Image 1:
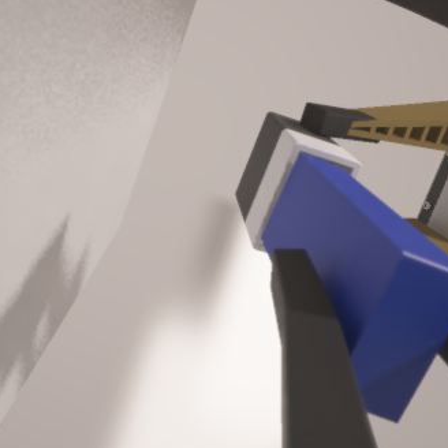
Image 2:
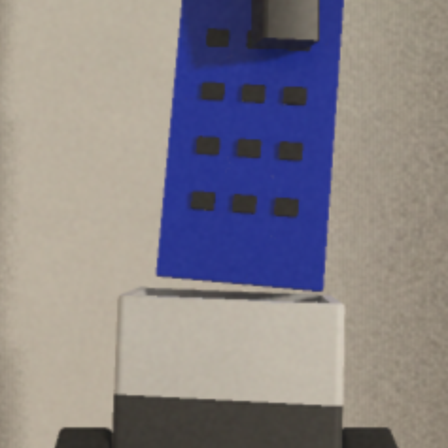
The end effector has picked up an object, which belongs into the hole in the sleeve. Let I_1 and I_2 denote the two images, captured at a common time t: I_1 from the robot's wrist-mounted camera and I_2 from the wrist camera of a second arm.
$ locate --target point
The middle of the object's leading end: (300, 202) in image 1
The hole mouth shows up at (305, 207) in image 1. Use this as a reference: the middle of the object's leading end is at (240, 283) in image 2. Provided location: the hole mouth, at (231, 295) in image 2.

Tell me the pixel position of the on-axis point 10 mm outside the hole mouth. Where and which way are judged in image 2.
(233, 248)

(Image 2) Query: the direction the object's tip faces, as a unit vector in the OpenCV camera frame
[-0.09, 0.99, -0.10]

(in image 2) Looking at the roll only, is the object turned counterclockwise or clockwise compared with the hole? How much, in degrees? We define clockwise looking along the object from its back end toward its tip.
clockwise, 3 degrees

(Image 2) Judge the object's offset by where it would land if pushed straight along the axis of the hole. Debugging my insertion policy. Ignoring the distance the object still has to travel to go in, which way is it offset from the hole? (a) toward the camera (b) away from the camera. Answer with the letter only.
b

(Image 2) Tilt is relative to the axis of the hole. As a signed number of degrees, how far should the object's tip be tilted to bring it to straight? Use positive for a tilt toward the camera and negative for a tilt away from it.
-2°

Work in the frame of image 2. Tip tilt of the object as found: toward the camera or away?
As found, the tip is tilted 2° toward the camera.

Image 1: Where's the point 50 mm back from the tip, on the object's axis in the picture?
(348, 269)

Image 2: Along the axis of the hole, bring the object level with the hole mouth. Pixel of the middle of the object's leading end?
(240, 294)

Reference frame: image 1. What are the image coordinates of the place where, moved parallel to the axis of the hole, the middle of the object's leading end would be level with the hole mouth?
(298, 200)

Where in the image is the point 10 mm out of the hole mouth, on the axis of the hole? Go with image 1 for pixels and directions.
(313, 219)

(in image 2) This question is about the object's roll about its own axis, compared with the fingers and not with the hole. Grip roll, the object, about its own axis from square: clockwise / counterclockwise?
clockwise

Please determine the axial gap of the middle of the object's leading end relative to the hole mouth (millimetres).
2 mm

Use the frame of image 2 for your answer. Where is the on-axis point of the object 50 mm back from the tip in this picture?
(258, 64)

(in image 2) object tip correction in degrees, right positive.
3

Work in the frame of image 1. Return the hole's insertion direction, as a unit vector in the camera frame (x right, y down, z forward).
[0.00, -0.25, 0.97]

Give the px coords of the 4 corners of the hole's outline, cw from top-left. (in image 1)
(299, 150), (354, 168), (311, 261), (259, 245)

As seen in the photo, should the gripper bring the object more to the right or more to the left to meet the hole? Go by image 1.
It should bring it more to the right.
